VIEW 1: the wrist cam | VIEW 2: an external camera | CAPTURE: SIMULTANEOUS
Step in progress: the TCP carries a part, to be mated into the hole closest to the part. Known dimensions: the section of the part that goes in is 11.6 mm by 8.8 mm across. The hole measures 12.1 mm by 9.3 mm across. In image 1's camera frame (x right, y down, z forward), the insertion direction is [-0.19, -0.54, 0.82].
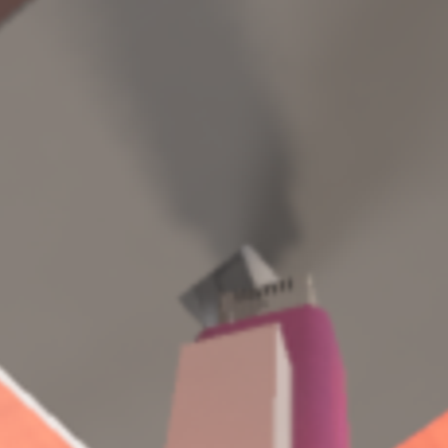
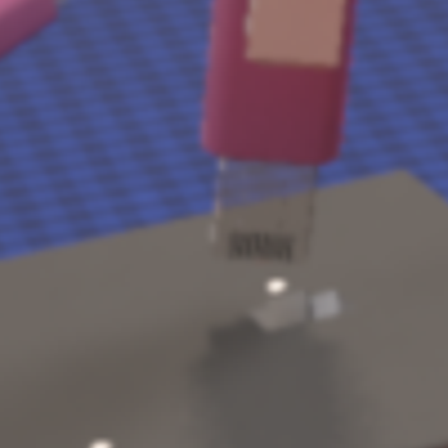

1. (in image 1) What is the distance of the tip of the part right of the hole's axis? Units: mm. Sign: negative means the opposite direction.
4.5
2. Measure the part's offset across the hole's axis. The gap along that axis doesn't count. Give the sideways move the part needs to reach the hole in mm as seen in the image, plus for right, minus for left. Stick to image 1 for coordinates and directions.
-4.5 mm
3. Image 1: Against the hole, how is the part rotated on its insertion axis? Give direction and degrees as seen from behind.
Clockwise 22°
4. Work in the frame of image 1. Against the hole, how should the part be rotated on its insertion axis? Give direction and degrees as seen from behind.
Anticlockwise 22°
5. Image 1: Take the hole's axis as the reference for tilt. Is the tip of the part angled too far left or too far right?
Too far right
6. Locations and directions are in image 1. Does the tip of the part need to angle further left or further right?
Further left
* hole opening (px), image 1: (227, 289)
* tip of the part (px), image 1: (270, 306)
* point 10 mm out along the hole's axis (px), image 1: (241, 325)
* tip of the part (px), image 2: (259, 248)
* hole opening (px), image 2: (302, 310)
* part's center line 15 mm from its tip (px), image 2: (270, 141)
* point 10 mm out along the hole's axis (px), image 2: (295, 235)
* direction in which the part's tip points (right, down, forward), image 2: [-0.07, 0.84, 0.54]
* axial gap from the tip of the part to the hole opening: 8.9 mm
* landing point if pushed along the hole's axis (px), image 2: (266, 315)
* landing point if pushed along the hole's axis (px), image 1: (257, 273)
